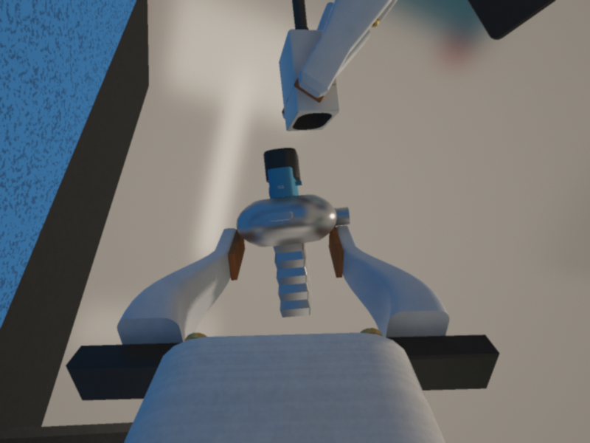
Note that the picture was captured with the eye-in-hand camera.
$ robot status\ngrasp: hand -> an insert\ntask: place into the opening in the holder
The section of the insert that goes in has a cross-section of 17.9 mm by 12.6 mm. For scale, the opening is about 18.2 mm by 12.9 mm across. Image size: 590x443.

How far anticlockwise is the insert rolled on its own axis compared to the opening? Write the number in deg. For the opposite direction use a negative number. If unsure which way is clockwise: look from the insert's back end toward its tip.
18
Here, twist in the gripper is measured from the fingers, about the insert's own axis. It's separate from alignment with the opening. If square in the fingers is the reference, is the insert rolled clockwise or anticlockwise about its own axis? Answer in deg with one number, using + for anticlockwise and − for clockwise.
6
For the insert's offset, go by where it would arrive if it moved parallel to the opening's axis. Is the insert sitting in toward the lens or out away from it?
out
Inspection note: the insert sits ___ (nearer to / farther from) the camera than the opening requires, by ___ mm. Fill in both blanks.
Farther from, 4.2 mm
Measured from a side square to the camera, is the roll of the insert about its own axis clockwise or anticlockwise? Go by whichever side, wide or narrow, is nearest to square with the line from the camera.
Anticlockwise
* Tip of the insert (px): [281, 153]
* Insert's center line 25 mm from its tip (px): [288, 217]
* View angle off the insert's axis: 77°
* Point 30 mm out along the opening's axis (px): [320, 201]
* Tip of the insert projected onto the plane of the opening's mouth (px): [278, 129]
